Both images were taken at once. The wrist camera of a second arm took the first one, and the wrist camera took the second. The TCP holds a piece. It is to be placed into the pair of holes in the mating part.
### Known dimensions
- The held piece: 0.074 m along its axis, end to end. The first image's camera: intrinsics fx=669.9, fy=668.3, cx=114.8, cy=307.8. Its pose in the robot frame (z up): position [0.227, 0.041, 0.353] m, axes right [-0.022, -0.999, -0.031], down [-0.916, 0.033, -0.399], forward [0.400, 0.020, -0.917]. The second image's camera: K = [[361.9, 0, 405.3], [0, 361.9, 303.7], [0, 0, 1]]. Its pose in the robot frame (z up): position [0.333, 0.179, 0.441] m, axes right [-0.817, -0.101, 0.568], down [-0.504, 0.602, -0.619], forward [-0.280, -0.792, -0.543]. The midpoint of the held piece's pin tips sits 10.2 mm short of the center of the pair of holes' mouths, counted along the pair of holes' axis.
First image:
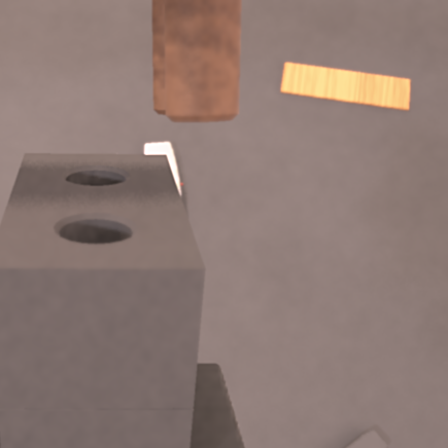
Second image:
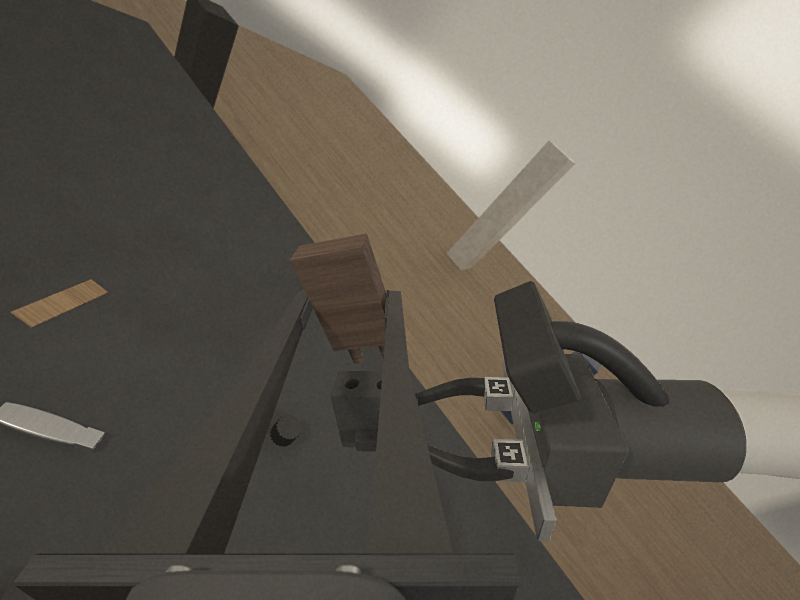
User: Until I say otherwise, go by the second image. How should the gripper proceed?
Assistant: Swing the piece's rear end 11 degrees to the right, pivoting on its tip. Move the piece 5.6 mm to the left and 8.9 mm nearer to the camera. Then guide it straight in.

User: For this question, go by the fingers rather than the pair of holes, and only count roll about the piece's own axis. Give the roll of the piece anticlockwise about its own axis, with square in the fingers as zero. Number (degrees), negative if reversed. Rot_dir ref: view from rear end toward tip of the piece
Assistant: -5
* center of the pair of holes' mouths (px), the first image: [95, 198]
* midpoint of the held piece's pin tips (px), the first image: [190, 116]
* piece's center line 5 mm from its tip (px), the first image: [190, 66]
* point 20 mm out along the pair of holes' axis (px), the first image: [96, 11]
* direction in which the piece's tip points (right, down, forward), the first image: [0.03, 0.95, 0.31]
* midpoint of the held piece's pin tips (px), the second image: [373, 358]
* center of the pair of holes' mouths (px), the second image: [367, 383]
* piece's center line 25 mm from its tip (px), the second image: [360, 326]
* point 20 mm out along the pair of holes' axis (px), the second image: [363, 357]
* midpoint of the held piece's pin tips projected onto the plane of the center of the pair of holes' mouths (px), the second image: [375, 371]
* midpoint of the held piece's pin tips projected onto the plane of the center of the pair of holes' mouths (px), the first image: [184, 208]

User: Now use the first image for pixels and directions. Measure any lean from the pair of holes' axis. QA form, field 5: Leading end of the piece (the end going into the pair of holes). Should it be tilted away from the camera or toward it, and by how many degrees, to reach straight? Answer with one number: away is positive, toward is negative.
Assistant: 10°

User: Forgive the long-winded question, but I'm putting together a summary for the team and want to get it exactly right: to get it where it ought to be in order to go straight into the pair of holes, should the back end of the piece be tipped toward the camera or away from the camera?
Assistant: Toward
